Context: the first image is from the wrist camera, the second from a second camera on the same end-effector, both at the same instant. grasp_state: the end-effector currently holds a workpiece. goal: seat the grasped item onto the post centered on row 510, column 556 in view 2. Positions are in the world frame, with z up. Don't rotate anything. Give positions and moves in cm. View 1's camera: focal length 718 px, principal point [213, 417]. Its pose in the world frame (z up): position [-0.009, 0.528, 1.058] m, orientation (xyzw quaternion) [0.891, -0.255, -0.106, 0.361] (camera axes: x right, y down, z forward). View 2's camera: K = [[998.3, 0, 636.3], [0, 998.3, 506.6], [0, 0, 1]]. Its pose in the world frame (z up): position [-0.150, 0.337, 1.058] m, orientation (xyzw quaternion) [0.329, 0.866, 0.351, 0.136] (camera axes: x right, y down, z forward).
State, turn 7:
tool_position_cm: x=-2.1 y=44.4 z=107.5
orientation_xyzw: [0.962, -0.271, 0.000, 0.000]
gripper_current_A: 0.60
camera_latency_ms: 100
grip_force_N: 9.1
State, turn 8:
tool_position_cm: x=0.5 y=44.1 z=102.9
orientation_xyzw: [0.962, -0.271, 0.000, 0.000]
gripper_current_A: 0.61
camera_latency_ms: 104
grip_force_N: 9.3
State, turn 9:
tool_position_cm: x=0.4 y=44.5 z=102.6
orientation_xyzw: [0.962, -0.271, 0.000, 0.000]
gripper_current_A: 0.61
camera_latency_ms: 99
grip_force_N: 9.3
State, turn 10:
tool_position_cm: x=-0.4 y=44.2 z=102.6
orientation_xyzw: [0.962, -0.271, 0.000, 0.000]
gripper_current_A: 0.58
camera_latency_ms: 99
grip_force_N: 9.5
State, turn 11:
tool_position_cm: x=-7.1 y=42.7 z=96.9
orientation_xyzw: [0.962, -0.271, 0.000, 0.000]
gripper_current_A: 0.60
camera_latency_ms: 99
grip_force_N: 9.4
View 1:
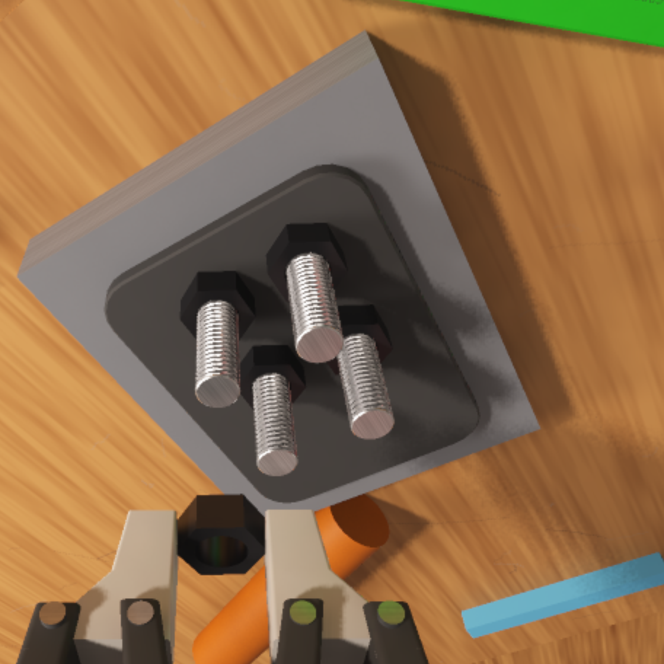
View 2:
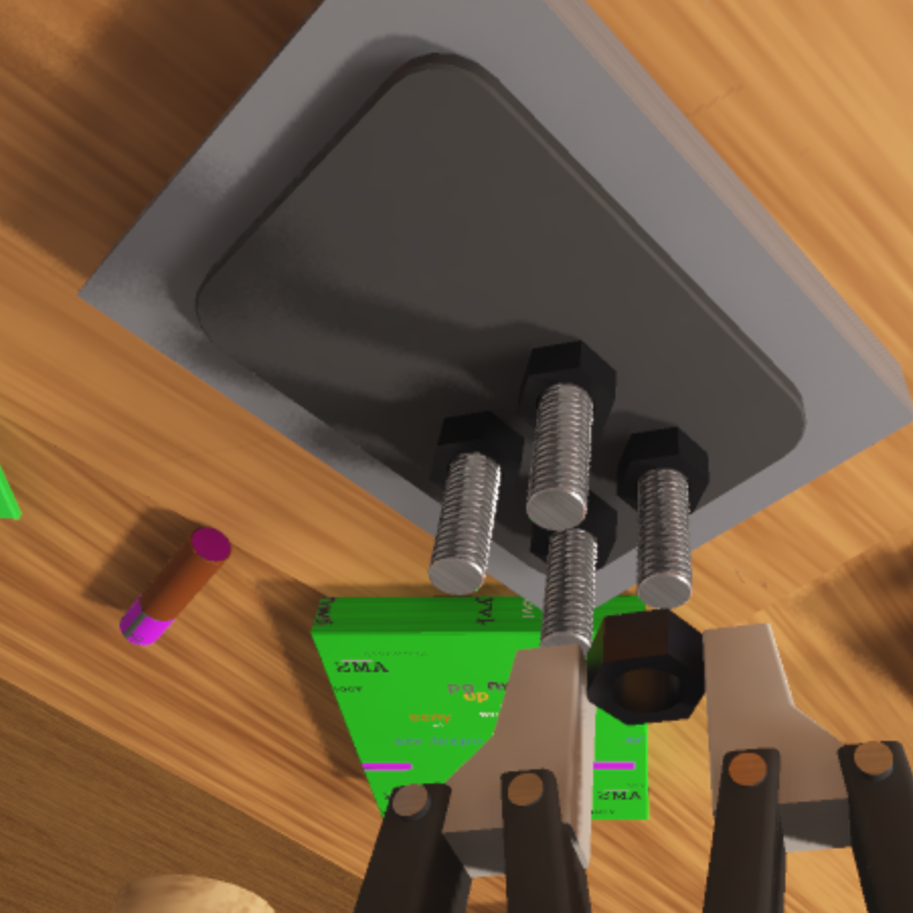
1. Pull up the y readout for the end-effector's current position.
42.7
